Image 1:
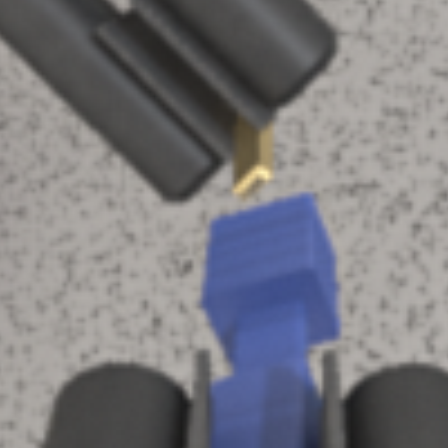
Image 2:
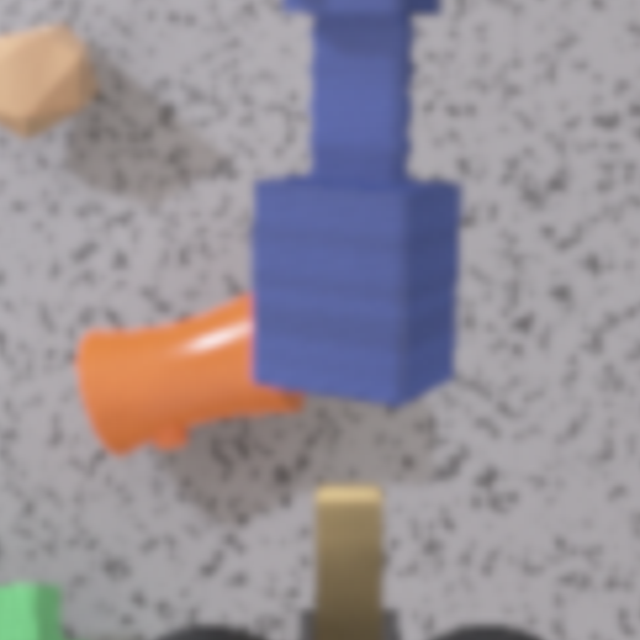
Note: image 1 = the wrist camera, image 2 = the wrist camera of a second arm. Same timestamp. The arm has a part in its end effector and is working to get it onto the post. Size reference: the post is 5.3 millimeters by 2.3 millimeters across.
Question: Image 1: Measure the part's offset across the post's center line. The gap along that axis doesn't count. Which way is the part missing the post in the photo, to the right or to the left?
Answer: It's missing it to the right.
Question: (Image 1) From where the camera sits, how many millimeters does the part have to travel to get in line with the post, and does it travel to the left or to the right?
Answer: 3 mm, to the left
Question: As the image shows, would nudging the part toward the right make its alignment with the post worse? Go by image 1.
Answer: Yes
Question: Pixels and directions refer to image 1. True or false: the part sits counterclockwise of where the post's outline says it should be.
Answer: False.
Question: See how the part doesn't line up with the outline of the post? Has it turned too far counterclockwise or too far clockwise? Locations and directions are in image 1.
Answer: clockwise
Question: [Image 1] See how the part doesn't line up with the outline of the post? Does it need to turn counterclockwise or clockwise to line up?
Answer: counterclockwise
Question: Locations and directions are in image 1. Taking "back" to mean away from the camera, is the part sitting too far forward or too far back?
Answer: too far back
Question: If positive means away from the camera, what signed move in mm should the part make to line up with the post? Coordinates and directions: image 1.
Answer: -3 mm
